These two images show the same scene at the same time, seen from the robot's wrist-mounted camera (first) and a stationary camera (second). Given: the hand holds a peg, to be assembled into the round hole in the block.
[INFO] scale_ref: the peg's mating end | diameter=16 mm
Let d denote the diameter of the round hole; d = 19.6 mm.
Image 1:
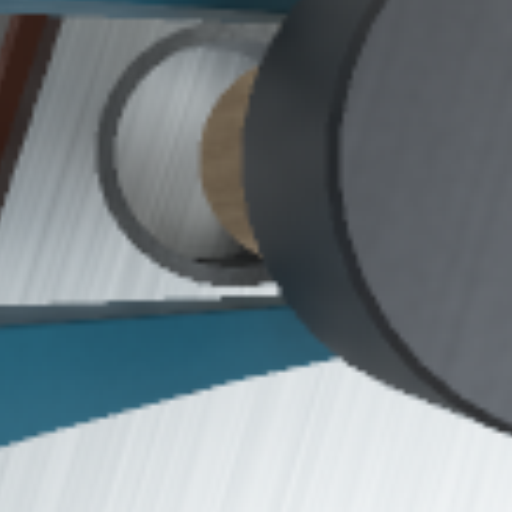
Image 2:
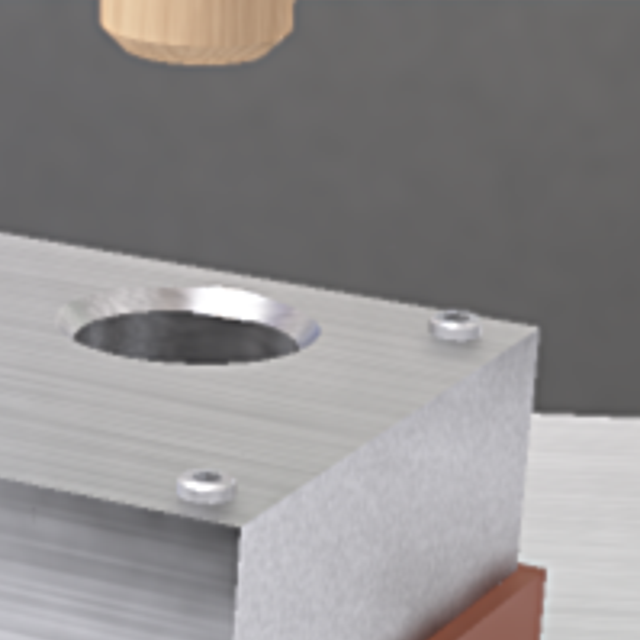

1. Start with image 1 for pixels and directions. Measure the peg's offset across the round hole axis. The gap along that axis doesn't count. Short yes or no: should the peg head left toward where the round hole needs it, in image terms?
Yes
